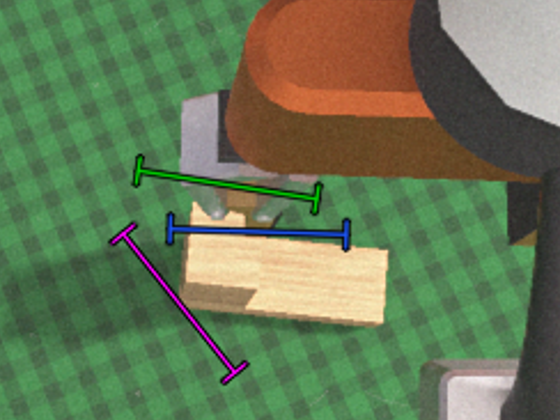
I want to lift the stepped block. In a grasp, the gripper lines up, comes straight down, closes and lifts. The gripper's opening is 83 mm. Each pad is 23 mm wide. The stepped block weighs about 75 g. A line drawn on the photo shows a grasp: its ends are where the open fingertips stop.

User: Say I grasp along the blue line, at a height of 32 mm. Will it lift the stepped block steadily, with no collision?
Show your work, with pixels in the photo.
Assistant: Open fingertips: [170, 228] and [346, 234]
Way in: clear.
The fingers overlap it by 43 mm from their tips.
Width at the pads: 32 mm
Once gripped, the pads press on it head-on.
Weight: about 75 g
Center of mass: [250, 268], 22 mm horizontally from the middle of where it's gripped
The pads can hold that.
Answer: Yes.
